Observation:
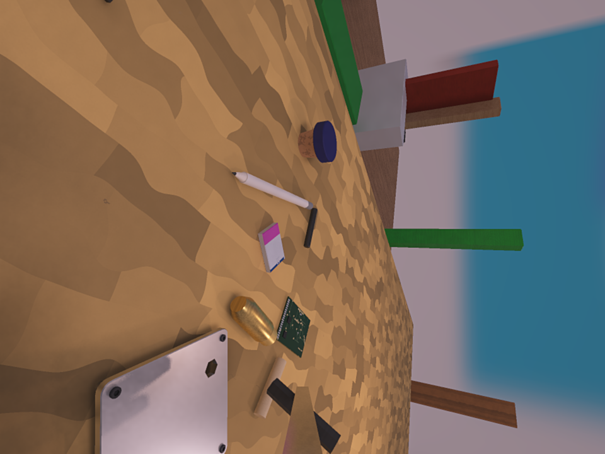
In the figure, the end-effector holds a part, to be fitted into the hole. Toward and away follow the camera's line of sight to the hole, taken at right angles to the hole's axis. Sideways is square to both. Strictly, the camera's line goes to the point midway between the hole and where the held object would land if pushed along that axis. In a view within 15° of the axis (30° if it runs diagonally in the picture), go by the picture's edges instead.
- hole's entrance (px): (211, 368)
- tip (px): (271, 385)
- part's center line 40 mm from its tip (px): (333, 442)
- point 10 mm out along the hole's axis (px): (224, 371)
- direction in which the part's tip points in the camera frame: [-0.79, -0.46, 0.41]
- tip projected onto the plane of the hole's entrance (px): (210, 368)
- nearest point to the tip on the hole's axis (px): (272, 385)
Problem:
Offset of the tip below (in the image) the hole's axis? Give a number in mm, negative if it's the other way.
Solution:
0.1
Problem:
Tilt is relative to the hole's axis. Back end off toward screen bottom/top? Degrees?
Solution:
Toward screen bottom, 24°
